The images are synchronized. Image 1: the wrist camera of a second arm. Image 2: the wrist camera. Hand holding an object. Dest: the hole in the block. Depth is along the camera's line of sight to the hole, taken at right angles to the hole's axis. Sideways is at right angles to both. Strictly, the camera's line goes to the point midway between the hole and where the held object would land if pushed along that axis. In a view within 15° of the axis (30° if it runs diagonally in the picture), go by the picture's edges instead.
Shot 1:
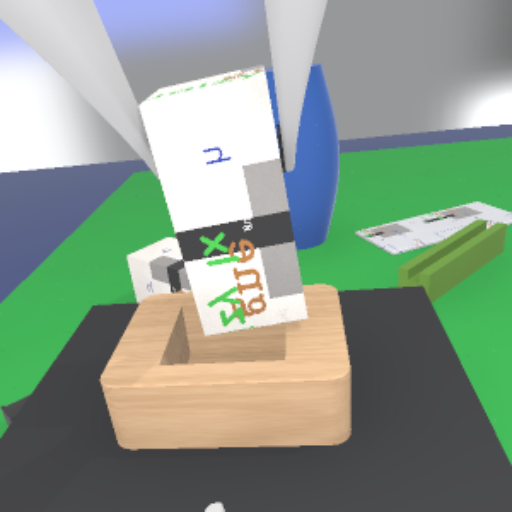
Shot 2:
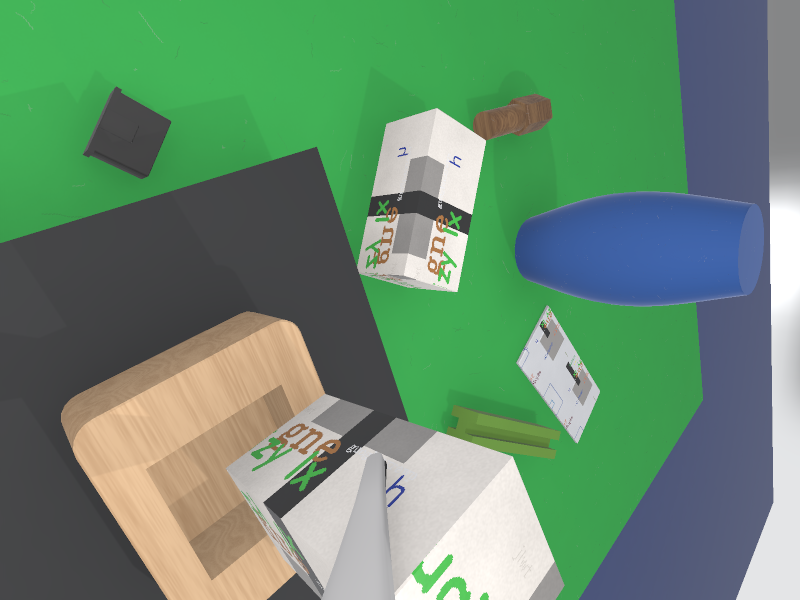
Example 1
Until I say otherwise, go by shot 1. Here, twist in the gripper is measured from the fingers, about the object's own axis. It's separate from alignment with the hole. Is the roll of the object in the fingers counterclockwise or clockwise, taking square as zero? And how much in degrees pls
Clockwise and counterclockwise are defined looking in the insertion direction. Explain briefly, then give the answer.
Across its tip, its midline runs from [209, 311] to [303, 294]
Square in the fingers, that would run from [209, 309] to [304, 296]
So it's rolled about 3° counterclockwise
Answer: 3 degrees counterclockwise

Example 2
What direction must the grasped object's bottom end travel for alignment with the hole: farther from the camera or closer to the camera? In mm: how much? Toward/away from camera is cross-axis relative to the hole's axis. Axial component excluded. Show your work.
Shot 1: tip at [255, 303], hole at [227, 330]
Shot 2: tip at [304, 473], hole at [247, 479]
Let g be the gap along the axis, d the offset away from shot 1's camera, and s the offset to the right in shot 1
s ≈ 12.4 mm
In shot 1 it looks 9.4 mm out along the axis: 0.87 g + 0.5 d - 0.02 s = 9.4
In shot 2 it looks -13.1 mm across the axis (down is positive): -0.99 d + 0.14 s = -13.1
Solving: g = 2.5 mm, d = 15.0 mm
Answer: 15.0 mm closer

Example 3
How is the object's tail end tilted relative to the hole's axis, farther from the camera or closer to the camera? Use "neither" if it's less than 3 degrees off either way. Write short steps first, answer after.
If it were straight, the object would be seen about 63° from end-on
It's seen about 62° from end-on
Its tail end leans 63 - 62 = 1° closer to the camera, so its tip points farther from the camera
Answer: neither

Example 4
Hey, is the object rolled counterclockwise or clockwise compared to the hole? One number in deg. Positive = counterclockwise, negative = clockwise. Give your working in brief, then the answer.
Across its tip, its midline runs from [209, 311] to [303, 294]
Matched to the hole, that would run from [209, 309] to [304, 296]
So it's rolled about 3° counterclockwise
Answer: 3

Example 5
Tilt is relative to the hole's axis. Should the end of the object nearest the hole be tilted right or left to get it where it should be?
left

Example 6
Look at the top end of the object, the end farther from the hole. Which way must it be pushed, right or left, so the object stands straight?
Right
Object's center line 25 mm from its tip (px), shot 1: [243, 247]
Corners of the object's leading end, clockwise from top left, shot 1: [212, 289], [300, 273], [308, 319], [205, 336]
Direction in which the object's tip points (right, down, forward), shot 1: [0.21, 0.85, 0.48]
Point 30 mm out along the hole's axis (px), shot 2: [291, 519]
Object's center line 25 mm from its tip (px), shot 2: [340, 497]
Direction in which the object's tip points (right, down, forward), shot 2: [-0.61, 0.00, 0.79]
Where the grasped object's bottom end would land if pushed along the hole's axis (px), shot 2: [300, 471]
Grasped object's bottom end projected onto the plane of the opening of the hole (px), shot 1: [256, 308]
